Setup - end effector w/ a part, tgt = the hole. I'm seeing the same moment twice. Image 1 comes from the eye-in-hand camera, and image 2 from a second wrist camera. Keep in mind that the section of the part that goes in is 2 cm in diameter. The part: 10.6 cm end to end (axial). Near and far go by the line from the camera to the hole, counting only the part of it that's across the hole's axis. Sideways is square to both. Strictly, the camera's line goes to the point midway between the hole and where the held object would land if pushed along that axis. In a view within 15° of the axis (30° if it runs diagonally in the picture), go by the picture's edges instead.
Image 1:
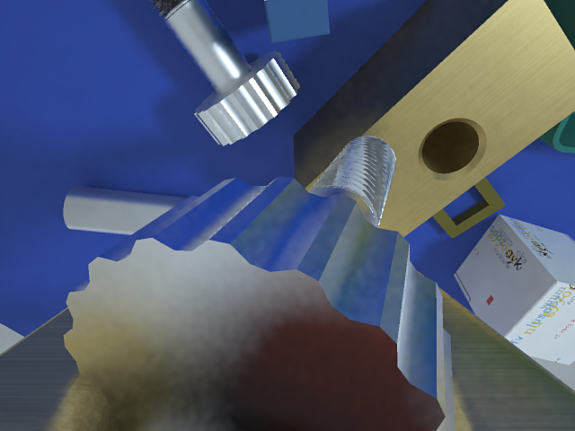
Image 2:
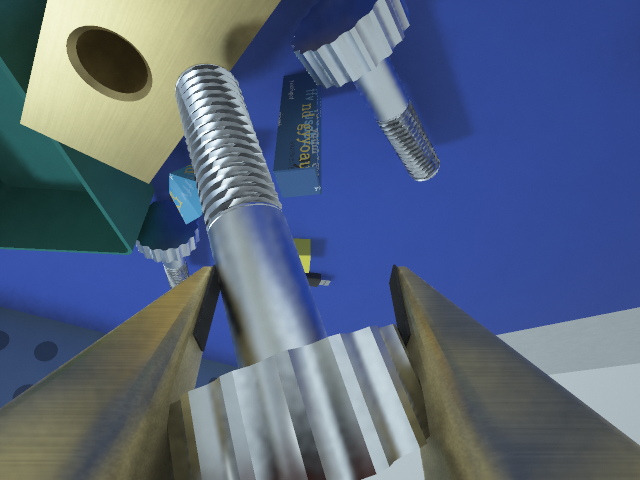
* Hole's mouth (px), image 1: (452, 150)
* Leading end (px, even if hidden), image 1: (368, 162)
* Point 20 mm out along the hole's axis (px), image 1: (473, 174)
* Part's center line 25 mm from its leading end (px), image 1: (355, 185)
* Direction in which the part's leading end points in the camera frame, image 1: [0.33, -0.40, 0.85]
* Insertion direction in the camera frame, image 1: [0.00, -0.55, 0.84]
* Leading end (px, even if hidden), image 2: (207, 90)
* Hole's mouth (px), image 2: (111, 67)
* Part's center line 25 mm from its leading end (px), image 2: (224, 147)
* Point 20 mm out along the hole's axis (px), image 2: (87, 102)
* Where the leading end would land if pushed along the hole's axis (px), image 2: (214, 69)
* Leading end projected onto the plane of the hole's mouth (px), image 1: (362, 148)
